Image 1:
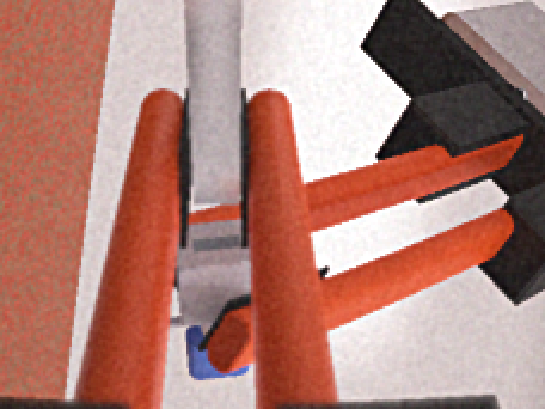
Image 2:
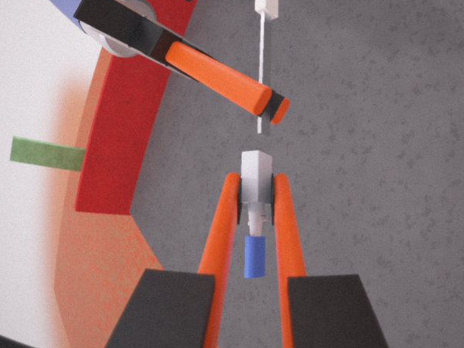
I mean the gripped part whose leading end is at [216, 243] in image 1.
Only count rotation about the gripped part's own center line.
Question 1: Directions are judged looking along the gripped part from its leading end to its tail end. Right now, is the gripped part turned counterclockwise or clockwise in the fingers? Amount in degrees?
clockwise, 28 deg
